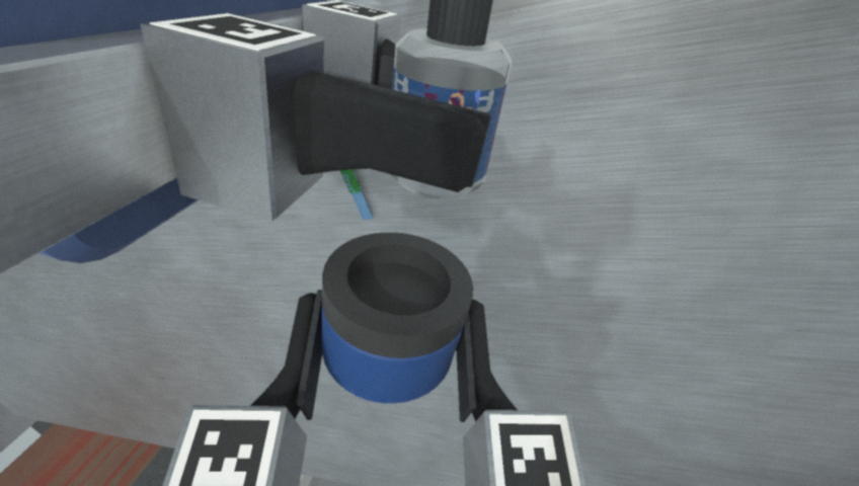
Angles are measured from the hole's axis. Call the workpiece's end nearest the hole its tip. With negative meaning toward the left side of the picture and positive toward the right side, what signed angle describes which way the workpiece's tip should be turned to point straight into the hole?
-3°
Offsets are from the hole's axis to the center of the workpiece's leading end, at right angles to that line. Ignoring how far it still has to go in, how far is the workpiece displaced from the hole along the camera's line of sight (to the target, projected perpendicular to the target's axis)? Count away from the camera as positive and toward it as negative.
+10.0 mm
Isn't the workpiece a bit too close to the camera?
No
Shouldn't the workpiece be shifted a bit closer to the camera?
Yes
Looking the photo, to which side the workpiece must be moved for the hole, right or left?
Left
